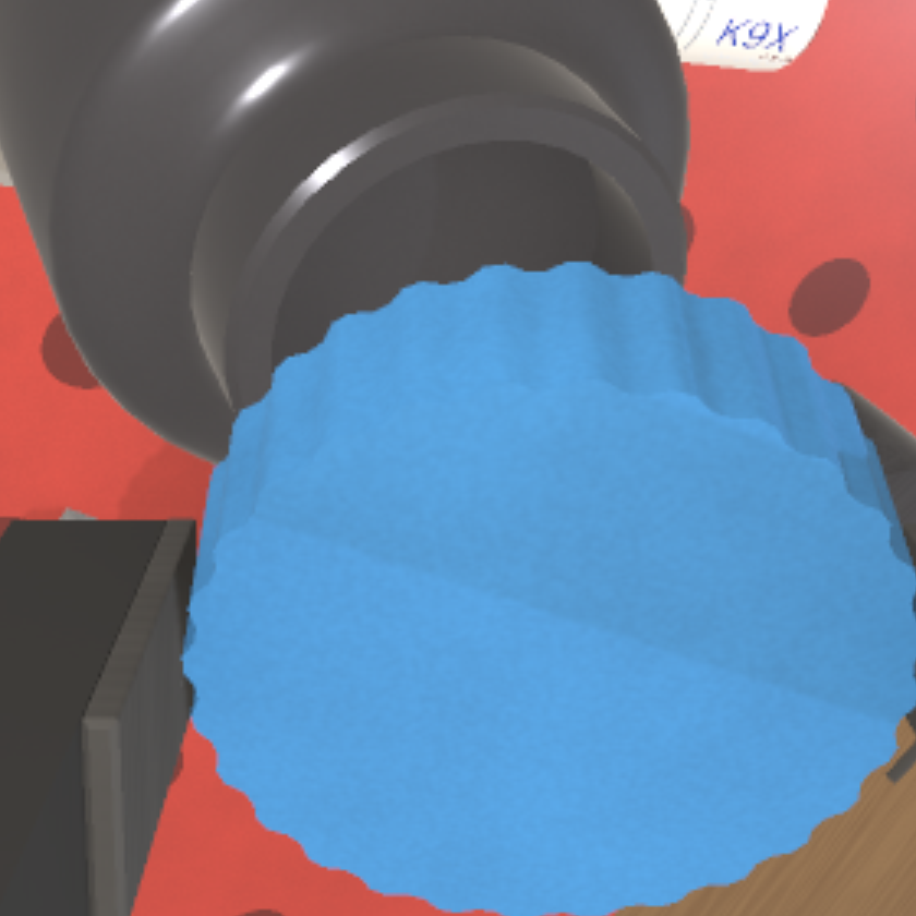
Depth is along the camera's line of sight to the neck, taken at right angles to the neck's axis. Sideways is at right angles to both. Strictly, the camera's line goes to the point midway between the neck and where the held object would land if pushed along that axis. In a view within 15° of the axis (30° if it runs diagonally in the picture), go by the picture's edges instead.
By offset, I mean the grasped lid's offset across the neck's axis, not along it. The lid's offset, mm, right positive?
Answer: -5.6 mm
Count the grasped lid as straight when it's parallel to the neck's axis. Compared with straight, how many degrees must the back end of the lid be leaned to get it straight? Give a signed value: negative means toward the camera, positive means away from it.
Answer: +10.4°
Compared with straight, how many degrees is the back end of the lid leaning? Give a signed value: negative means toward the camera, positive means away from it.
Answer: -10.4°
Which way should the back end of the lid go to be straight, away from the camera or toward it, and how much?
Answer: Away from the camera, 10.4 degrees.
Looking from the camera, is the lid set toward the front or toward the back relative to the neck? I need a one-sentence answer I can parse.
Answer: It is set toward the front.
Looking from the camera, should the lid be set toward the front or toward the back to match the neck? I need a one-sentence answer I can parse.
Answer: It should be set toward the back.
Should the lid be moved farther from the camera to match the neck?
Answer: Yes
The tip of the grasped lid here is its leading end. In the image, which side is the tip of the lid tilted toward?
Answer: Right
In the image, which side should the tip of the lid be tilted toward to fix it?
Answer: Left
